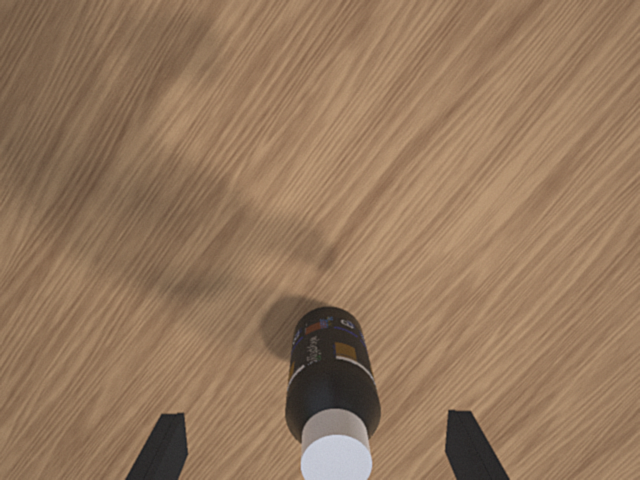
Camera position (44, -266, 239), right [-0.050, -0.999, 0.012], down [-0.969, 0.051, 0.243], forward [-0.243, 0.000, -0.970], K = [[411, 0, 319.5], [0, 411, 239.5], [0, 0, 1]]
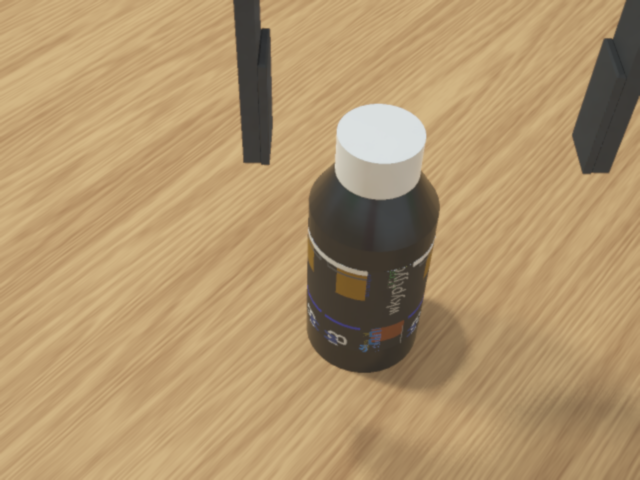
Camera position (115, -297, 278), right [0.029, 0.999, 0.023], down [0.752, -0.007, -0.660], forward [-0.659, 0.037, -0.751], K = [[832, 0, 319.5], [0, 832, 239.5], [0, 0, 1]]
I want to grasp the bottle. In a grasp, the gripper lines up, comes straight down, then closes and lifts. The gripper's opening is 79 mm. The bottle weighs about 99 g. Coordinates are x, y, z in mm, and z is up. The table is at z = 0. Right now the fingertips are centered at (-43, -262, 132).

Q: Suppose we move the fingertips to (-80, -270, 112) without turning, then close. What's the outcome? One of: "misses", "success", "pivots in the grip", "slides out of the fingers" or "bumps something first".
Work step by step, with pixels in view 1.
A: Open fingertips: (238, 478) and (449, 476)
Their height above the table: 112 mm
Way in: clear.
Between the pads: nothing. They close 8 mm short of it.
Answer: misses
